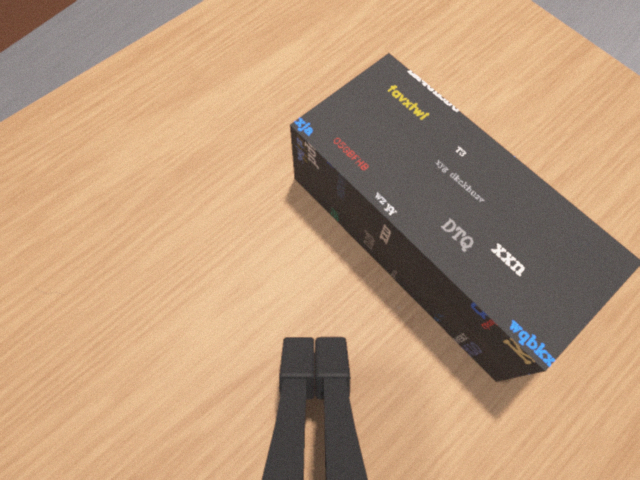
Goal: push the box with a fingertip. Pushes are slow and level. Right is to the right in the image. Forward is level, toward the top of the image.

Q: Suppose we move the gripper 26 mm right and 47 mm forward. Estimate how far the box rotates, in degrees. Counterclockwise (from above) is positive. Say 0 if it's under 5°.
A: -23

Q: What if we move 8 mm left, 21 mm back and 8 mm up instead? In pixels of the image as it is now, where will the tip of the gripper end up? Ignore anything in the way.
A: (286, 424)

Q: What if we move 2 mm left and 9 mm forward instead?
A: (308, 317)
